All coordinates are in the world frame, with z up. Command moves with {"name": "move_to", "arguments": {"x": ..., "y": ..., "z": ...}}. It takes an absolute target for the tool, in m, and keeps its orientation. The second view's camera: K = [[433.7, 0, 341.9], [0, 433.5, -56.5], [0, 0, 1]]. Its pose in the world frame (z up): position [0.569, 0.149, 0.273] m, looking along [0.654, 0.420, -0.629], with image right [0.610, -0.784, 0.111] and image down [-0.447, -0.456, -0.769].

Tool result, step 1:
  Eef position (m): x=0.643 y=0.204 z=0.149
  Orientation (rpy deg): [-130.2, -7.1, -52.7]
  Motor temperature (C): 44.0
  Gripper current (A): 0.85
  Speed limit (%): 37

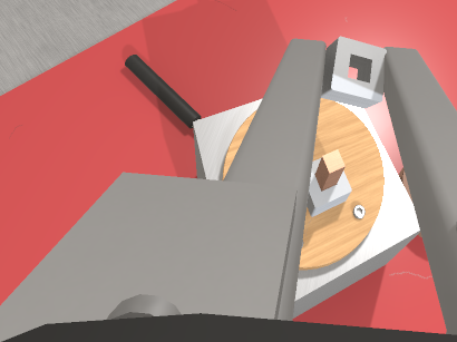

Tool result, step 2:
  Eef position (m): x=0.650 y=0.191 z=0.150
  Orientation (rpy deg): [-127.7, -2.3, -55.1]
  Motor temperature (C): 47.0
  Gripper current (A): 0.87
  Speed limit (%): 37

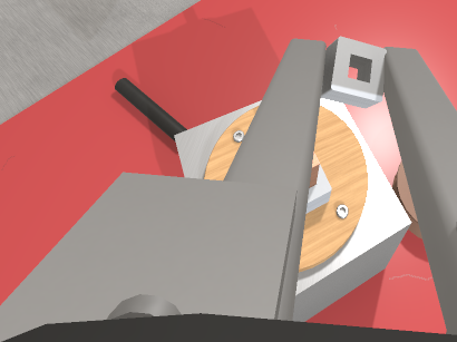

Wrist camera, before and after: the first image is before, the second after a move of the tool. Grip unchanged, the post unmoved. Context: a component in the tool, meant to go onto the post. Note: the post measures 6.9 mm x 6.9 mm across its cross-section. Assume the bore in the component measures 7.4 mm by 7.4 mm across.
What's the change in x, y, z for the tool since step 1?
x=0.007 y=-0.013 z=0.001
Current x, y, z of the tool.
x=0.650 y=0.191 z=0.150
